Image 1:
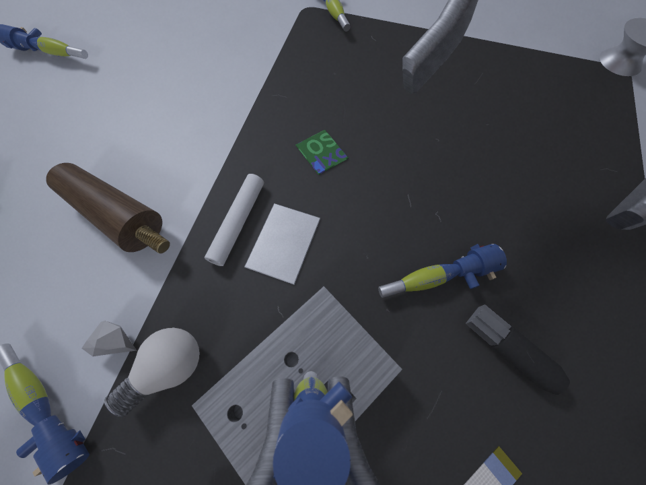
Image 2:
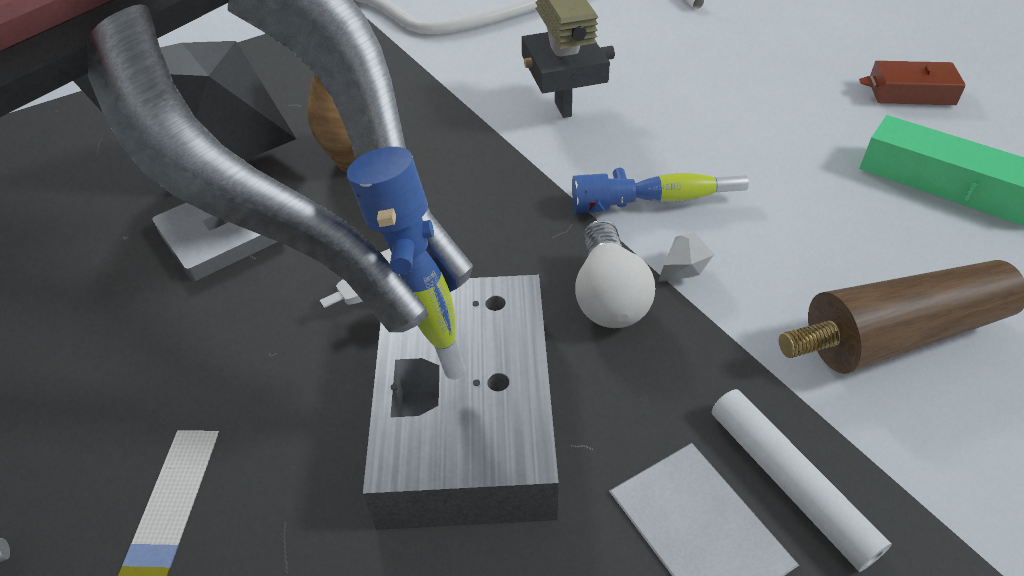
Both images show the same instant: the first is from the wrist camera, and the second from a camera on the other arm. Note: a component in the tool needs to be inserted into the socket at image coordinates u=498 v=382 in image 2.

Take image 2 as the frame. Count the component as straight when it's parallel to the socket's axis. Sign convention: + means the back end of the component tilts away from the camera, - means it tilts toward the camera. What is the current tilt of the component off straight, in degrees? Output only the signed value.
+7
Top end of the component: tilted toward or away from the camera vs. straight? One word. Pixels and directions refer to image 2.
away
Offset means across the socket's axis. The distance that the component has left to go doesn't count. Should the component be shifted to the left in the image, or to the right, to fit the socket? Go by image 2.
It should be shifted to the right.
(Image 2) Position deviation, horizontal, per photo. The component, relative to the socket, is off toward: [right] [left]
Left
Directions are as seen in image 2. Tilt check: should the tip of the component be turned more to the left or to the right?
left
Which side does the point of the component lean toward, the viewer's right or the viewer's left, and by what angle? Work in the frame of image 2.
The viewer's right, 9°
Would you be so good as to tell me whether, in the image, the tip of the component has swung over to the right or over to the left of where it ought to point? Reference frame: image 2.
It has swung 9° over to the right.
